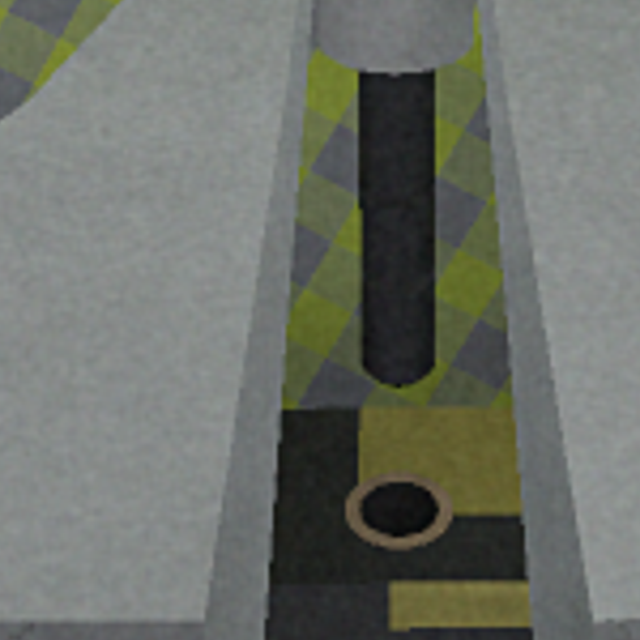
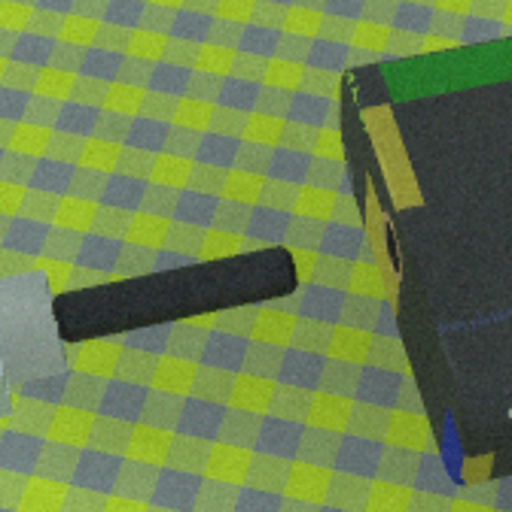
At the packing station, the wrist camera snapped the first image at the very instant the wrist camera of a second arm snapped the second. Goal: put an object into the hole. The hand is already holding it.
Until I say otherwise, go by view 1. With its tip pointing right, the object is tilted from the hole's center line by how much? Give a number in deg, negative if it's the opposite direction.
0
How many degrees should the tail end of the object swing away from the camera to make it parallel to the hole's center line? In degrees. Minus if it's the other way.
0
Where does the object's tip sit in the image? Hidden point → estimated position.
[398, 370]
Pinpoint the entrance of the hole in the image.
[399, 509]
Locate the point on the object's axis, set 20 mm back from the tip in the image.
[396, 149]
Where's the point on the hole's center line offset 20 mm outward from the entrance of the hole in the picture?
[398, 293]
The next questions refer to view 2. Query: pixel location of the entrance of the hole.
[392, 246]
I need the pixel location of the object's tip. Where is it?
[293, 268]
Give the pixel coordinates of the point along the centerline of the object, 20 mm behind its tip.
[136, 302]
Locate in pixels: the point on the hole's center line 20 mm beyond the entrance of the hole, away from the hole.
[238, 280]
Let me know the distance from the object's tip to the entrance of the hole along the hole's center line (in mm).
12.9
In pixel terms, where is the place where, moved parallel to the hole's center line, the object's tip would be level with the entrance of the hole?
[392, 246]
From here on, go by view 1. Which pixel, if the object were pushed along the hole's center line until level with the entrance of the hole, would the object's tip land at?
[399, 509]
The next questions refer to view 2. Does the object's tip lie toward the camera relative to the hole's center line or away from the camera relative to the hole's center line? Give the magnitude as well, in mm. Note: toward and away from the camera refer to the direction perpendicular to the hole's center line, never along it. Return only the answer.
0.0 mm
